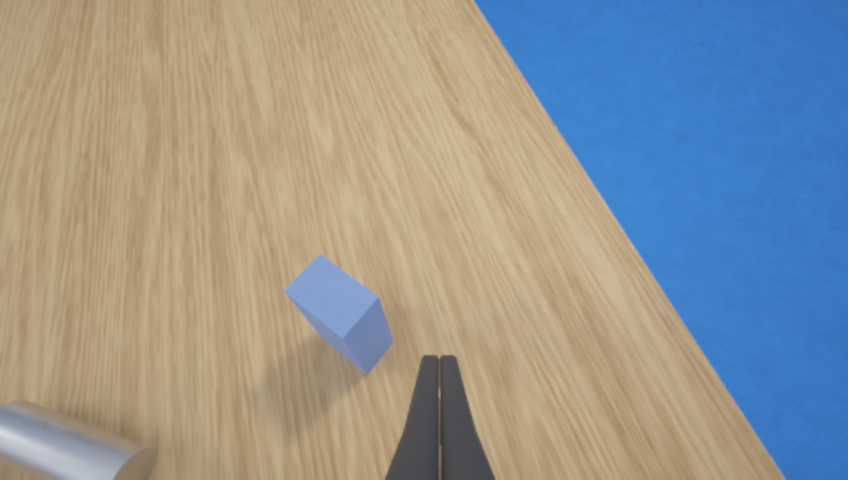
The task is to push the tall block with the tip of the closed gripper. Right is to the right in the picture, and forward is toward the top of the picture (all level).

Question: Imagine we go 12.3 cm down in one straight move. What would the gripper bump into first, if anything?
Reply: Nothing
